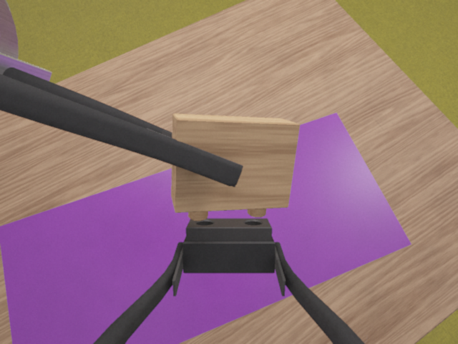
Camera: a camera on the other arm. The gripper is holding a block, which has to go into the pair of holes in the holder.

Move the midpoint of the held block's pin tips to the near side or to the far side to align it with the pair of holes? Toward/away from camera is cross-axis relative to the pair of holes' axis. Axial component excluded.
Far side
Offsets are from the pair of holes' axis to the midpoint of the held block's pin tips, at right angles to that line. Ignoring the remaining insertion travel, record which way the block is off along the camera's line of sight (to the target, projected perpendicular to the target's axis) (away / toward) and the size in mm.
Toward, 31 mm
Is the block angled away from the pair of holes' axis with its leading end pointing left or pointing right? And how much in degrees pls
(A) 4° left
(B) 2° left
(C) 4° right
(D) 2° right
A
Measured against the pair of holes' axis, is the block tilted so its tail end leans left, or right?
Right
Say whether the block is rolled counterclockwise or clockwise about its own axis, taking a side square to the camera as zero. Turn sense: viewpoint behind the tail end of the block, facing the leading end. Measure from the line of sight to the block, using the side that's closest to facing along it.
Counterclockwise
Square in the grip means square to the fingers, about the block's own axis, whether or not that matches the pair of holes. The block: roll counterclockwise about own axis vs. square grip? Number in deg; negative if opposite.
16
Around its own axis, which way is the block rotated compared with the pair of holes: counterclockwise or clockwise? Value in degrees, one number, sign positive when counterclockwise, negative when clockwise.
16
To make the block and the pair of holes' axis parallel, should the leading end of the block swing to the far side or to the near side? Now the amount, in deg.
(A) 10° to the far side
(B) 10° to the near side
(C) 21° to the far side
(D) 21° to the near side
B
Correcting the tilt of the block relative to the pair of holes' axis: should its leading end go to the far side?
No
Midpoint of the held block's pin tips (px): [228, 215]
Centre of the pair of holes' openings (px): [228, 222]
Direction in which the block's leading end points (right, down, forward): [-0.07, 0.96, 0.29]
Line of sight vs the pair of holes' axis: 74°
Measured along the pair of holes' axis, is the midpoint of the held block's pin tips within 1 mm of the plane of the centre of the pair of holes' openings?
No
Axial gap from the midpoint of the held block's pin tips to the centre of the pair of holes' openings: 12 mm
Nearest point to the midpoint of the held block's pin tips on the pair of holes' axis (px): [228, 200]
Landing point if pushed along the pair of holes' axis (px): [228, 243]
